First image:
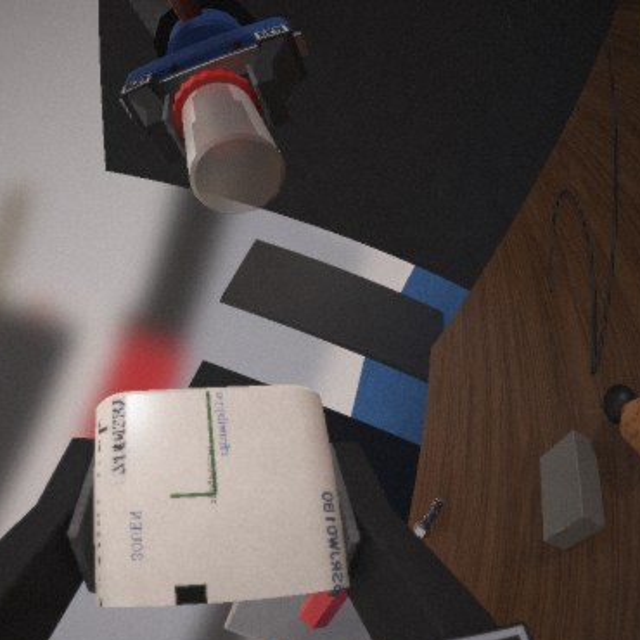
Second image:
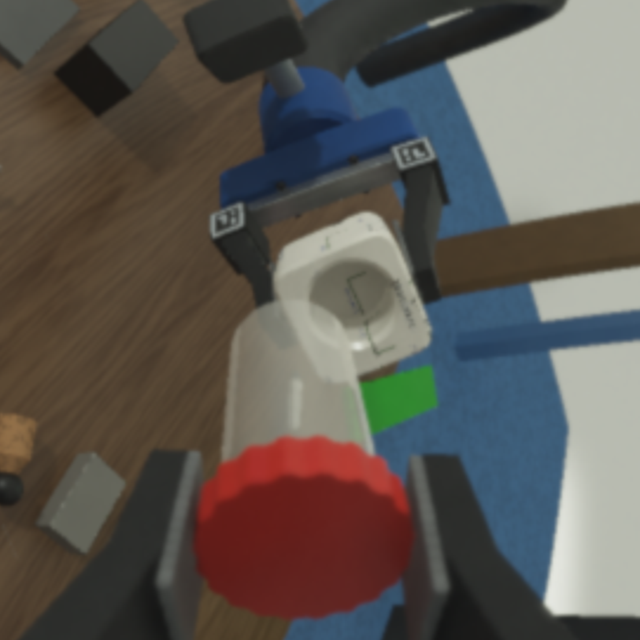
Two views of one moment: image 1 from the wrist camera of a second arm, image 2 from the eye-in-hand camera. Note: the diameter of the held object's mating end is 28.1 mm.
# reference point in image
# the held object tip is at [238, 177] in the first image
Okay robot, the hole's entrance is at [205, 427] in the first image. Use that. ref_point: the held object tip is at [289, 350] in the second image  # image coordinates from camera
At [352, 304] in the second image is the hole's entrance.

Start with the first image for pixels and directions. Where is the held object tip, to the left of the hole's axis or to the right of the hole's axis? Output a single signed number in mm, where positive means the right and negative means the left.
15.9
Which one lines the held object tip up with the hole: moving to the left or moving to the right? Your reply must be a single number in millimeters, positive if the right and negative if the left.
-15.9
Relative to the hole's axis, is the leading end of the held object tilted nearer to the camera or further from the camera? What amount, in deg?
Nearer, 8°
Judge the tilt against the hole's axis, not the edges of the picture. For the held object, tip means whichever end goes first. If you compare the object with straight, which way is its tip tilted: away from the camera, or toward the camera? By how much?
Toward the camera, 8 degrees
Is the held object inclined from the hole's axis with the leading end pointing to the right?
Yes
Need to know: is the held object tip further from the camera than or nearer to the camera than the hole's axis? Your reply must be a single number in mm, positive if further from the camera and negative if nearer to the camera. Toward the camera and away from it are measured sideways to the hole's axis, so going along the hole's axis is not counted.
-16.3
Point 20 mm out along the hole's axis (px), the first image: [200, 353]
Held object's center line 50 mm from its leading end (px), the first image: [219, 119]
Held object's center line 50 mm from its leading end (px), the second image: [300, 495]
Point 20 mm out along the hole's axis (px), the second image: [356, 324]
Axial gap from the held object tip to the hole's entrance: 69.0 mm
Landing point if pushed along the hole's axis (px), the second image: [295, 274]
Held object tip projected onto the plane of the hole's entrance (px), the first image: [276, 389]
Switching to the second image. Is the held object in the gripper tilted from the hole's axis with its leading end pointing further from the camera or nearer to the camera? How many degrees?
Nearer, 7°
